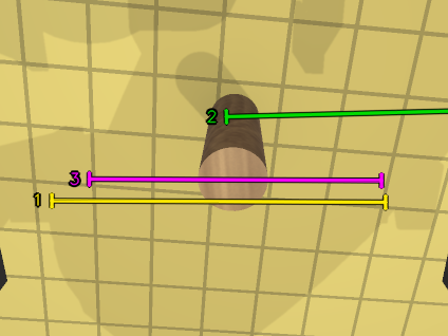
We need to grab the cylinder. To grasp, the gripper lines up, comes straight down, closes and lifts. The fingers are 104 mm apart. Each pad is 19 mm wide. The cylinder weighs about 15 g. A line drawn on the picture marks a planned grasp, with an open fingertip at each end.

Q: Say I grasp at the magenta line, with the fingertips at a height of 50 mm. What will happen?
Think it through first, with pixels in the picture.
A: Open fingertips: [89, 179] and [381, 180]
Way in: clear.
The fingers overlap it by 16 mm from their tips.
Width at the pads: 22 mm
Once gripped, the pads press on it head-on.
Weight: about 15 g
Center of mass: [233, 143], 6 mm horizontally from the middle of where it's gripped
The pads can hold that.
Answer: It's held firmly, and lifts cleanly.
